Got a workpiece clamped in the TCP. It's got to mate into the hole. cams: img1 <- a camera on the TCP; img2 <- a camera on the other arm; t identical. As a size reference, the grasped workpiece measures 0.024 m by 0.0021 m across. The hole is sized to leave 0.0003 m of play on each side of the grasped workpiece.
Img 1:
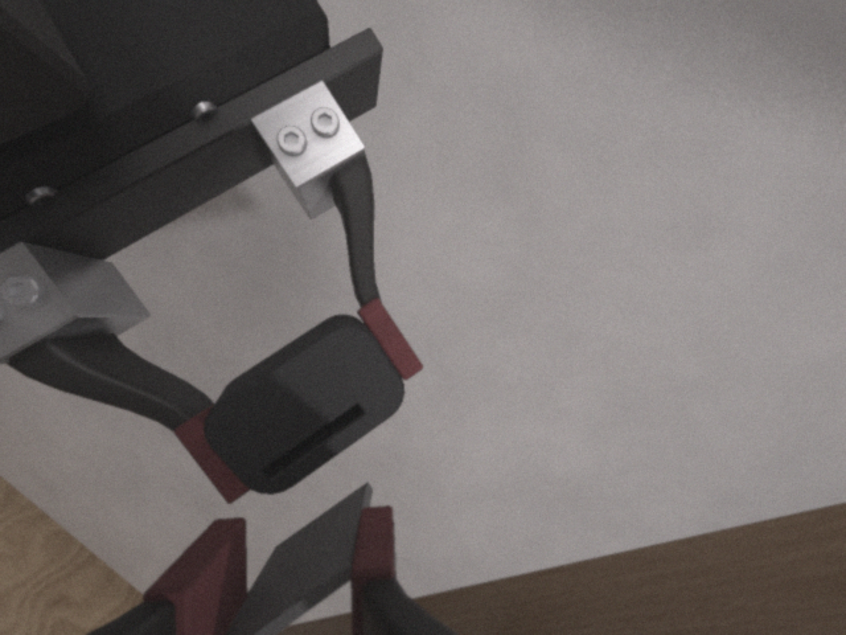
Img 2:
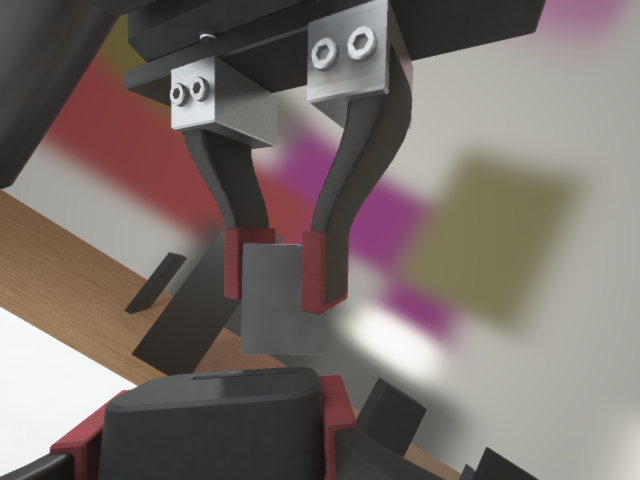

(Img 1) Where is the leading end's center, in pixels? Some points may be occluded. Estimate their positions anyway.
[325, 517]

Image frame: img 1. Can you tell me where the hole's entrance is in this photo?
[313, 442]

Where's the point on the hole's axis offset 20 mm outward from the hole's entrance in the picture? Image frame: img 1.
[314, 496]

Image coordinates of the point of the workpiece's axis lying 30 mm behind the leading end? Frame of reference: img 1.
[284, 612]

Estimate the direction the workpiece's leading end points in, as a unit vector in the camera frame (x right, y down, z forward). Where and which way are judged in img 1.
[-0.06, 0.06, 1.00]

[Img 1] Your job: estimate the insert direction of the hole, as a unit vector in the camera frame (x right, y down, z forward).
[-0.28, -0.15, 0.95]

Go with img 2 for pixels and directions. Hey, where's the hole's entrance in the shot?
[248, 374]

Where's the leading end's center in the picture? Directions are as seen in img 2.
[282, 353]

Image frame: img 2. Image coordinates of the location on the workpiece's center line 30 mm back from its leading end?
[286, 251]

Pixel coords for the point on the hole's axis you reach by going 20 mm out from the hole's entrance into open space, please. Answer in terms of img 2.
[248, 289]

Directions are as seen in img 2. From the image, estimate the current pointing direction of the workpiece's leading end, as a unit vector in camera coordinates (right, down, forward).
[-0.04, 1.00, 0.07]

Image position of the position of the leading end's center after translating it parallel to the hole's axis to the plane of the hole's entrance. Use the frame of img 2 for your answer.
[283, 360]

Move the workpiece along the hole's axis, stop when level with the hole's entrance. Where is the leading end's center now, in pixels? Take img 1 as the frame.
[324, 511]

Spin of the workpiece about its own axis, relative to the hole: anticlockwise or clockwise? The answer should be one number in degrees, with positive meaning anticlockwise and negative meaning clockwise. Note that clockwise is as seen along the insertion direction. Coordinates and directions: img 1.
0

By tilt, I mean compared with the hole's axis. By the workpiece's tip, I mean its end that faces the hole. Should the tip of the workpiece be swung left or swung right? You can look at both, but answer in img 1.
It should be swung left.

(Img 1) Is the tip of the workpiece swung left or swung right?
It's swung right.

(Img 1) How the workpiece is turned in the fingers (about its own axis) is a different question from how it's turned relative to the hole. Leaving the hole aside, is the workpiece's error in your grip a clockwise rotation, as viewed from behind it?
No

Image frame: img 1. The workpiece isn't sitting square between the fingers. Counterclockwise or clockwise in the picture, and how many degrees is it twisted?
Counterclockwise, 32°

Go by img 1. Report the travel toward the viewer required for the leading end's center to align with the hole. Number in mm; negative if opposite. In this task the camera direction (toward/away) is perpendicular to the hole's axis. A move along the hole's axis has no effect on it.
16.9

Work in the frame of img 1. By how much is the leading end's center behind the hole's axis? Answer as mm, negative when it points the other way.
16.9

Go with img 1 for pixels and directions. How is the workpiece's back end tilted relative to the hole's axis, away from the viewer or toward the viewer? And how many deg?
Toward, 12°

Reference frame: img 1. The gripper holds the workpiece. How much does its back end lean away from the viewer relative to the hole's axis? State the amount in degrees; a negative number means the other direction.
-12
